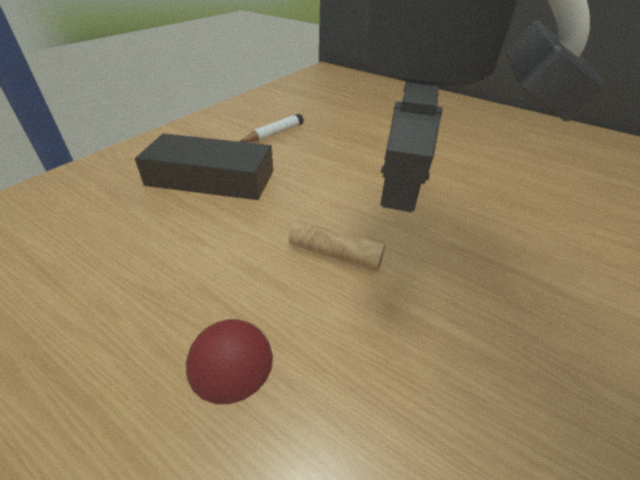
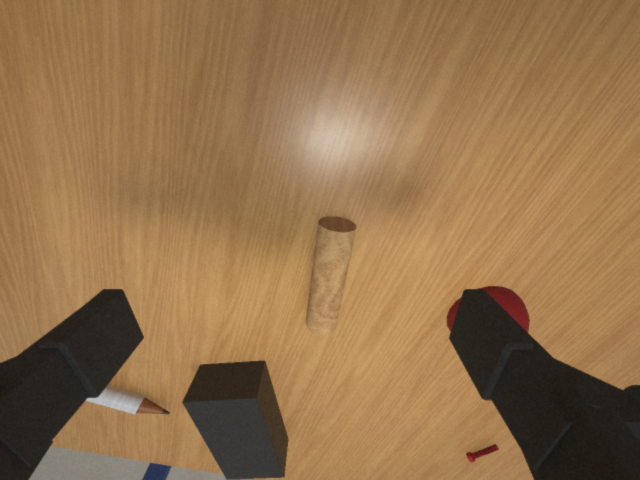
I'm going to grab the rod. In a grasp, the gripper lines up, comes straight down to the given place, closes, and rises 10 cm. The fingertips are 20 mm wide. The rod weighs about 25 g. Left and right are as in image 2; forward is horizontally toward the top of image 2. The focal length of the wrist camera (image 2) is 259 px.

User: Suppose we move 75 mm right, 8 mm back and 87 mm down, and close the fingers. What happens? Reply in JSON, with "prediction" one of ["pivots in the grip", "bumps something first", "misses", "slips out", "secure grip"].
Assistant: {"prediction": "bumps something first"}

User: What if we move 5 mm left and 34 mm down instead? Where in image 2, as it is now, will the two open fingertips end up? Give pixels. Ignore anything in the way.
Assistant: (171, 261) and (409, 261)

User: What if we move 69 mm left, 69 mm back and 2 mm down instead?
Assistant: (40, 419) and (269, 420)
